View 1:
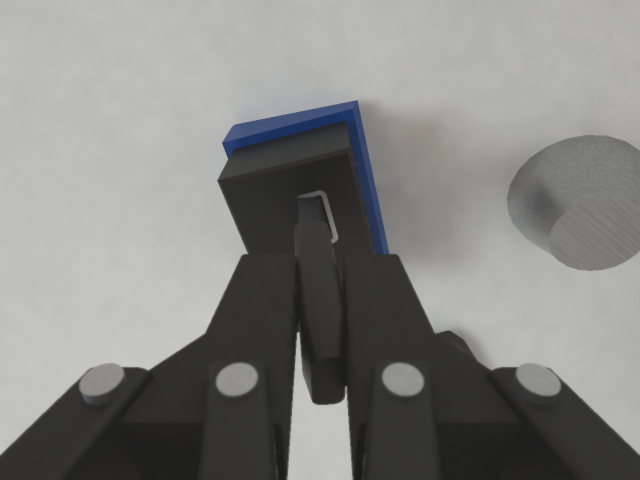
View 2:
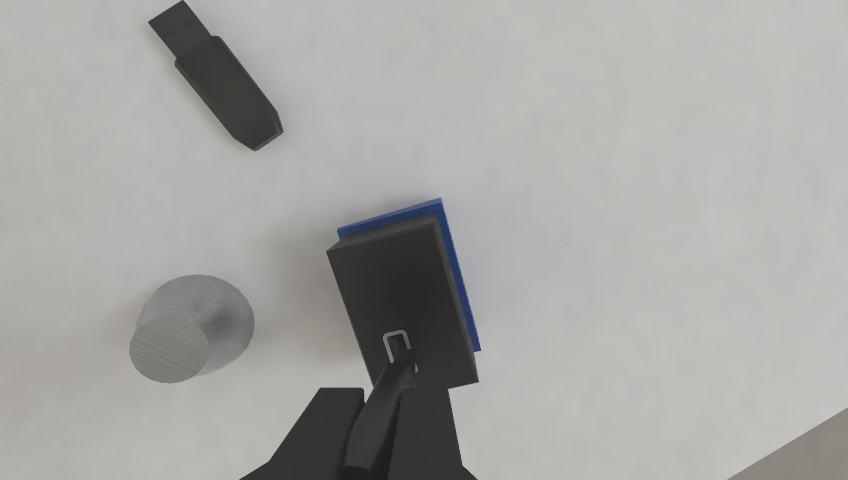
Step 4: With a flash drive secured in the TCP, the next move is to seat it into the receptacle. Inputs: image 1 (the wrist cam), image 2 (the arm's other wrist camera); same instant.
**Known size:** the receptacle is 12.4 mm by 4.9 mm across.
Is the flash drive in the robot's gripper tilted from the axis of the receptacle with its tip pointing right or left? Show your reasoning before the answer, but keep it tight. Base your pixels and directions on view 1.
Tip at [307, 219]
30 mm back along its center line: [319, 314]
If it were straight, that would be at [302, 304]
The difference has a component of 17.7 px right
At about 5.86 px/mm, that's 17.7 / 5.86 = 3.0 mm
Its tail end leans asin(3.0 / 30) = 6° that way, so its tip points left
Answer: Left
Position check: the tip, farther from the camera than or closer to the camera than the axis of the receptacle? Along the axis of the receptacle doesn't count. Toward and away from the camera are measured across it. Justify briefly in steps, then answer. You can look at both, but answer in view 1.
View 1: tip at [307, 219], receptacle at [317, 219]
View 2: tip at [407, 368], receptacle at [400, 353]
Let g be the gap along the axis, d the offset away from view 1's camera, and s the offset to the right in view 1
s ≈ -2.6 mm
In view 1 it looks 0.0 mm out along the axis: 0.48 g + 0.88 d + 0.02 s = 0.0
In view 2 it looks 3.5 mm out along the axis: 0.51 g - 0.84 d + 0.16 s = 3.5
Solving: g = 4.1 mm, d = -2.2 mm
Answer: Closer
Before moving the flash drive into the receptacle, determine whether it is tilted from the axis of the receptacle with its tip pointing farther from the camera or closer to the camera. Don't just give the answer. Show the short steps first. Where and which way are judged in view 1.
Tip at [307, 219]
30 mm back along its center line: [319, 314]
If it were straight, that would be at [302, 304]
The difference has a component of 10.7 px farther from the camera
At about 4.49 px/mm, that's 10.7 / 4.49 = 2.4 mm
Its tail end leans asin(2.4 / 30) = 5° that way, so its tip points closer to the camera
Answer: Closer
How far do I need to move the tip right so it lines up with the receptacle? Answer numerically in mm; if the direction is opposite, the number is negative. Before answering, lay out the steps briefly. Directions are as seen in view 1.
Tip at [307, 219], receptacle at [317, 219]
Gap along the axis ≈ 4.0 mm
Pushed straight in, it lands at [307, 211]
Its miss has a component of 10.7 px left
Scale that way ≈ 4.17 px/mm
Offset = 10.7 / 4.17 = 2.6 mm
Answer: 2.6
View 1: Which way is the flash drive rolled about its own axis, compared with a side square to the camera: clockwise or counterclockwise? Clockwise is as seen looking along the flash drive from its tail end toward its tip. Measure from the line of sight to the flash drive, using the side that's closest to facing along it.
Clockwise
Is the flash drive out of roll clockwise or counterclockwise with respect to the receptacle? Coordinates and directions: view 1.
Clockwise
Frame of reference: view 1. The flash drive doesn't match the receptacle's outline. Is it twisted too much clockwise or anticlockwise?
clockwise
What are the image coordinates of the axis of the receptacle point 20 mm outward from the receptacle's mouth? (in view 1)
[317, 267]
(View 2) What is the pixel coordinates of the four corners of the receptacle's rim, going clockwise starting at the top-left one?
[386, 336], [402, 333], [414, 370], [398, 373]
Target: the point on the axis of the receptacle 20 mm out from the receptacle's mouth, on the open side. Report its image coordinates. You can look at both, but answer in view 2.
[390, 397]
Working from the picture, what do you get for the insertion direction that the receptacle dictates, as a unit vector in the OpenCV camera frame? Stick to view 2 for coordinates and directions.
[0.03, -0.22, 0.98]
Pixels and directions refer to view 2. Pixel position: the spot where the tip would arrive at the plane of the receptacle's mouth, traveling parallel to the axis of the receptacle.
[409, 360]
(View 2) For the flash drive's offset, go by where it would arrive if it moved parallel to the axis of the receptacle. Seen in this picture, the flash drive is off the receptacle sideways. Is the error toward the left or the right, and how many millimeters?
Toward the right, 2.9 mm
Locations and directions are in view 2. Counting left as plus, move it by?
2.9 mm
